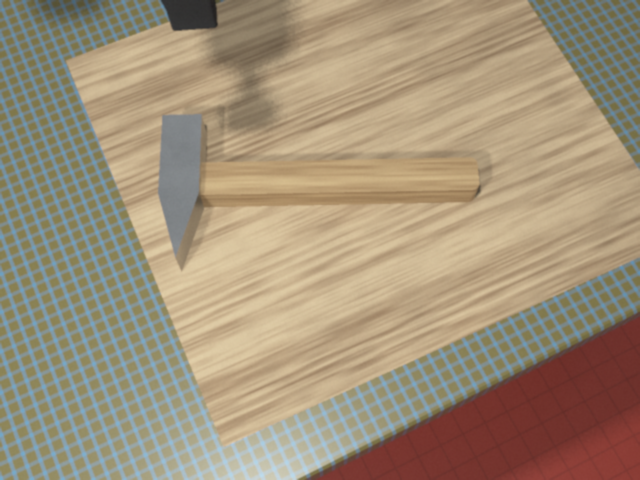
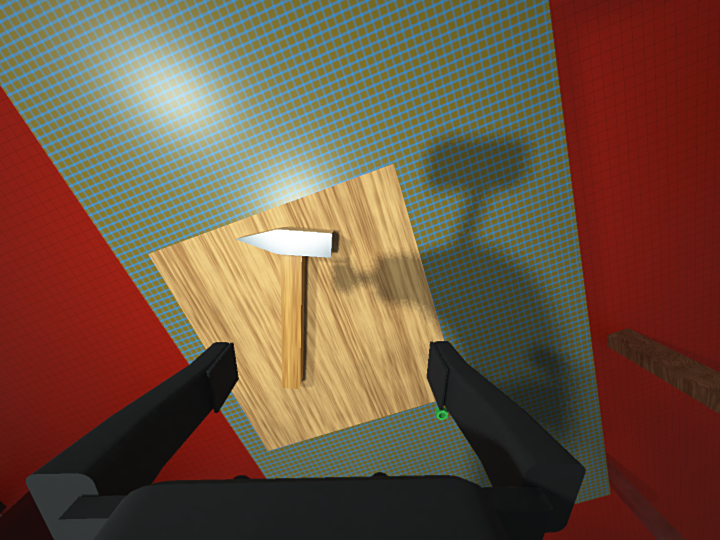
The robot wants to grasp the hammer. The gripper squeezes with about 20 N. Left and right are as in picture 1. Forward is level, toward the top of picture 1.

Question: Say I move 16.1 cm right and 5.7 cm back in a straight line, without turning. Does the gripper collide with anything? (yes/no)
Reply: no
